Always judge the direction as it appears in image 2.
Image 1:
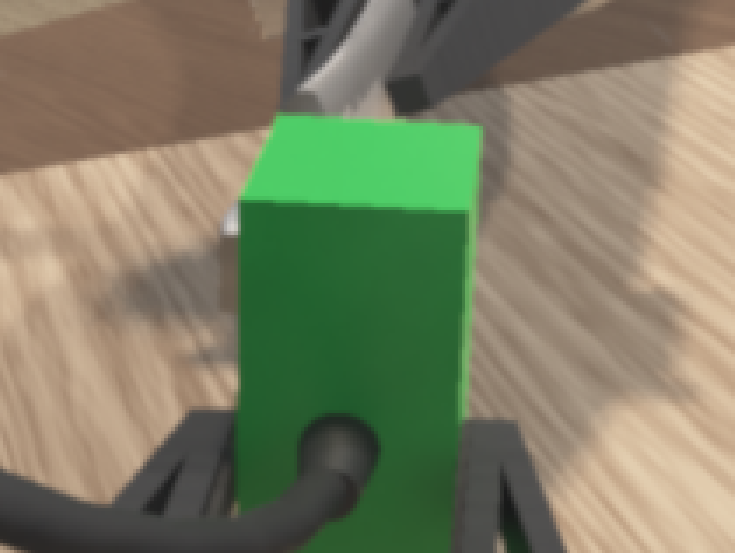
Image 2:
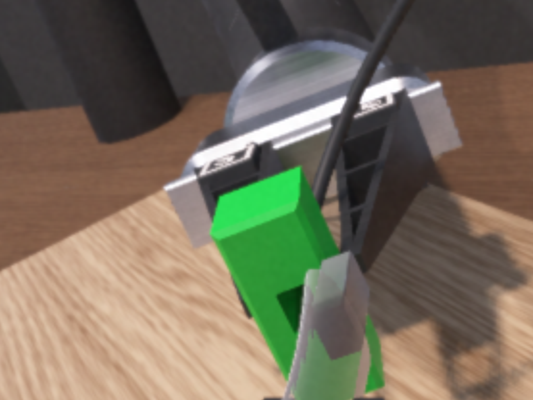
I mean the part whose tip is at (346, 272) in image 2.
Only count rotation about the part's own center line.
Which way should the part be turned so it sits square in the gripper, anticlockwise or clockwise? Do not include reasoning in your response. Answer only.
Clockwise
